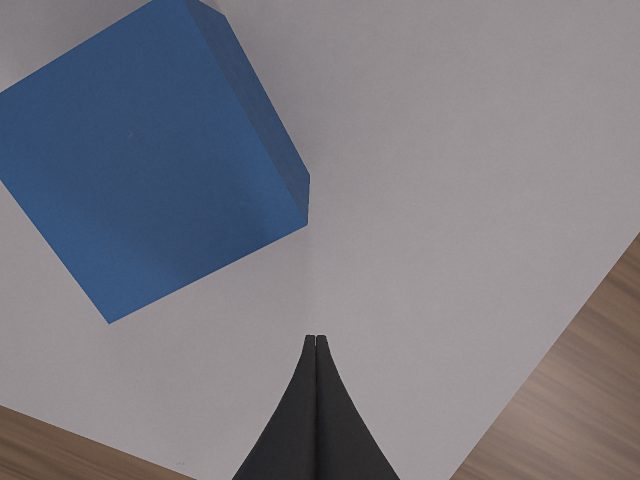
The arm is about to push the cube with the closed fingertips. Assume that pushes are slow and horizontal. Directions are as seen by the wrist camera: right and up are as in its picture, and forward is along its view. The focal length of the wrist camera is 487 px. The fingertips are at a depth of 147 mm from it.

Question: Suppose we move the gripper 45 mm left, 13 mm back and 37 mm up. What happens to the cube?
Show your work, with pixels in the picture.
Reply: The push goes from (315, 344) to (151, 218).
In the picture, it goes mostly left.
The center of mass is at (172, 154). Projected to the push's height, it's at (147, 168).
The push's line passes below the center of mass.
Pushing left, below the center of mass, turns it clockwise.
Answer: It slides, and turns clockwise by about 15° (seen from above).
